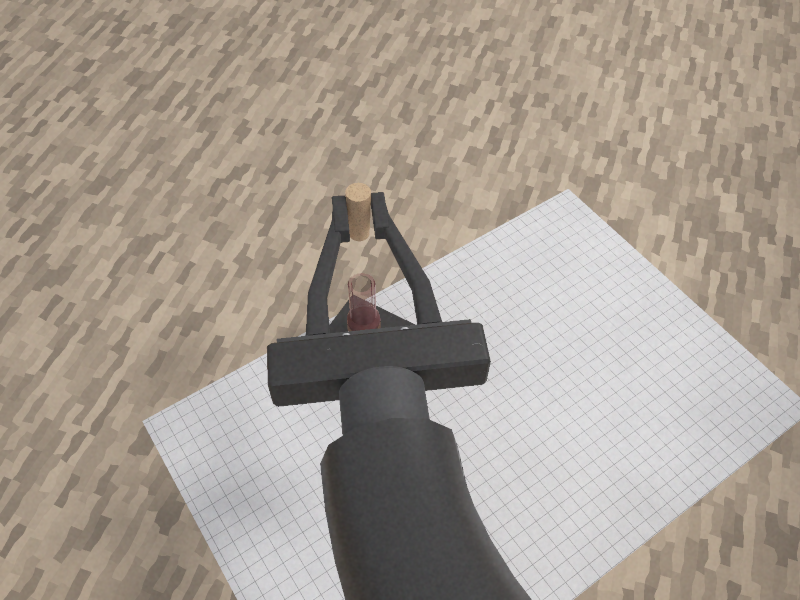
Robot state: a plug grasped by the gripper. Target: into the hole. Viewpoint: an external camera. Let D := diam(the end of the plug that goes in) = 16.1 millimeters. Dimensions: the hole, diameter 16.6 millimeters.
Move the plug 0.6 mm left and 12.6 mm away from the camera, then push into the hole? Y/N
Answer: Yes. It's already straight, so go ahead.
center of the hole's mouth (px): (361, 283)
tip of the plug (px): (359, 233)
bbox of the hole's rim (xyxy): [351, 275, 371, 292]
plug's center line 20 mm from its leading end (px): (358, 214)
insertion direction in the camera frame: [-0.01, 0.59, 0.81]
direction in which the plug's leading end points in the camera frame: [-0.03, 0.58, 0.81]
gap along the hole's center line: 77.5 mm
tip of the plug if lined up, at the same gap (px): (357, 220)
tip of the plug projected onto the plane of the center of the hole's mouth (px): (363, 296)
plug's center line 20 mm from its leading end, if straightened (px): (358, 214)
